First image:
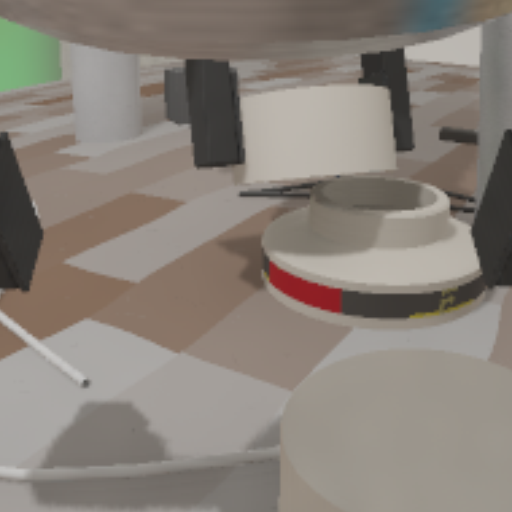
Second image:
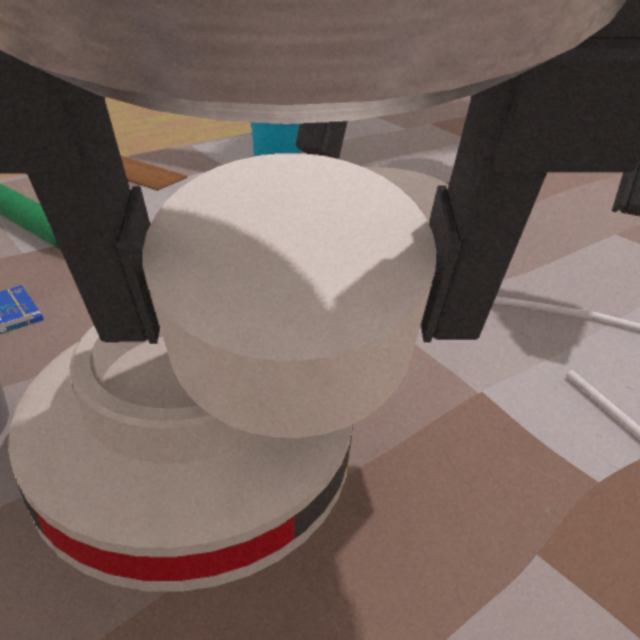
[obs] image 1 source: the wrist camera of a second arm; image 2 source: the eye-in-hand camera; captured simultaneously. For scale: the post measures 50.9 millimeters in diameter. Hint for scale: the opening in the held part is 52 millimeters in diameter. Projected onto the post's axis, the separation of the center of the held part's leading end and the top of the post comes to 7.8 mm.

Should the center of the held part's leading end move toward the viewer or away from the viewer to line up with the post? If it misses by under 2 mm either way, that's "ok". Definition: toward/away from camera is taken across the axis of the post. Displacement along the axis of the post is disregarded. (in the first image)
Away
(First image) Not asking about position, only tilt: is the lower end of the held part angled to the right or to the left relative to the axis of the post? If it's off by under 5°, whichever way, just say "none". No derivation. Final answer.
Right
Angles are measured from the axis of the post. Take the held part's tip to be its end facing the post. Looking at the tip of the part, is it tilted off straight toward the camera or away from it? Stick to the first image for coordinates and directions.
Toward
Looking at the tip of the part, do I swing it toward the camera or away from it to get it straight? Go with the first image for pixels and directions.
Away
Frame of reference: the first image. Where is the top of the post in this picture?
(380, 192)
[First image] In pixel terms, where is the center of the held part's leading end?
(315, 177)
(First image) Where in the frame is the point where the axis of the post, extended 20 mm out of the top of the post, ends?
(383, 138)
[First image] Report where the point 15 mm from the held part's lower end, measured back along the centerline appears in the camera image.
(311, 133)
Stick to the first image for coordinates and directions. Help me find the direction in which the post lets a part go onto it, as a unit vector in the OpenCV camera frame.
[0.00, 0.92, 0.40]
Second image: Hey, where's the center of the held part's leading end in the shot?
(290, 328)
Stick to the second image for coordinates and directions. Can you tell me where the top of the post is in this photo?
(182, 346)
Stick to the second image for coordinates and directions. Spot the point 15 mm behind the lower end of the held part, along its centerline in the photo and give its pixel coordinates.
(290, 283)
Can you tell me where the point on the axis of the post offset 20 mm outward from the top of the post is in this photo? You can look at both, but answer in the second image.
(173, 274)
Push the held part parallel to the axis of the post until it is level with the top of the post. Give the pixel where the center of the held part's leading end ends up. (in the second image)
(290, 355)
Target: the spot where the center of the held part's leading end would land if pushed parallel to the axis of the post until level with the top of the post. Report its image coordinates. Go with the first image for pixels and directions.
(314, 199)
